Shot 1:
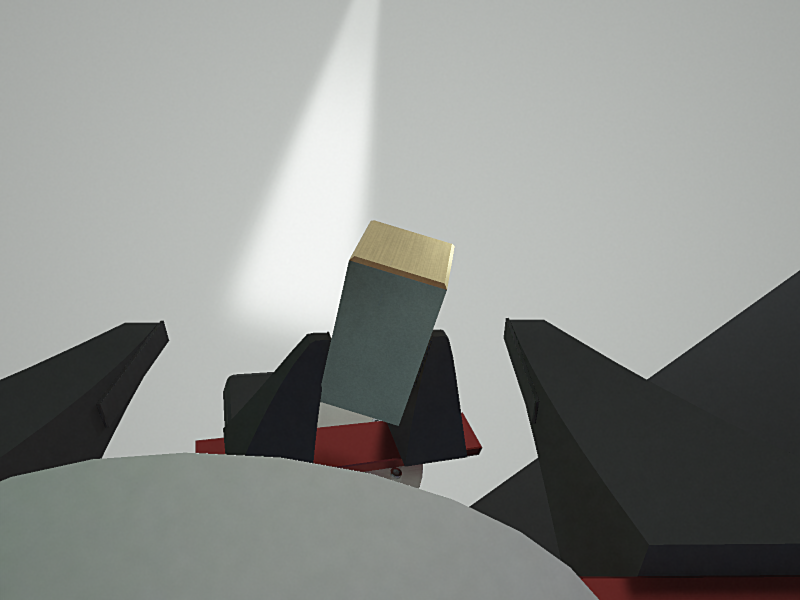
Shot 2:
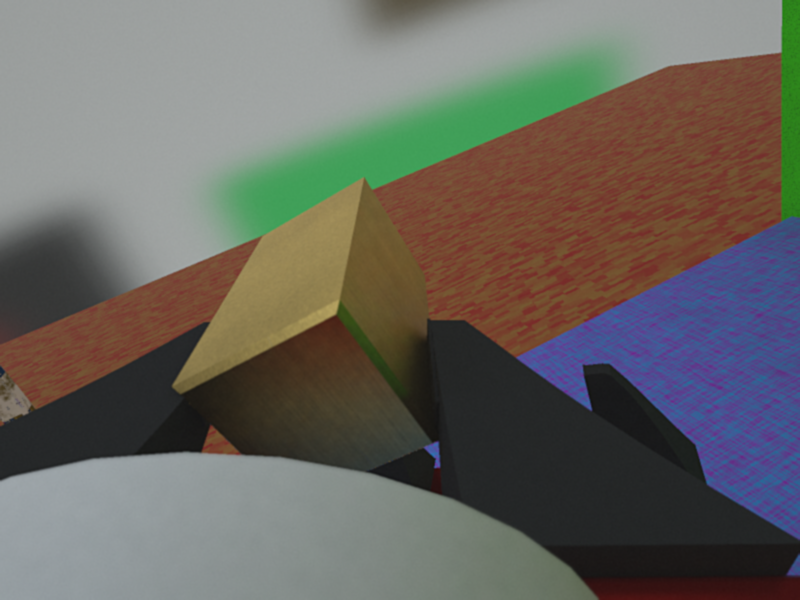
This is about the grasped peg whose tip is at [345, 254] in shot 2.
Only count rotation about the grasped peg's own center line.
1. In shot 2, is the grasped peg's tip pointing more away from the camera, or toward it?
Away
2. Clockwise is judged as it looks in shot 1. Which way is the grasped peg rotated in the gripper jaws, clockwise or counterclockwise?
Clockwise
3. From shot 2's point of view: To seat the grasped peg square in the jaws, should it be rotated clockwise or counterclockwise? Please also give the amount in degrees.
30 degrees clockwise
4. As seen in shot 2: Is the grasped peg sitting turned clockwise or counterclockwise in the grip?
Counterclockwise
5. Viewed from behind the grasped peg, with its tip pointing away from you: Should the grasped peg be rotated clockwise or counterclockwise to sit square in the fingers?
Clockwise
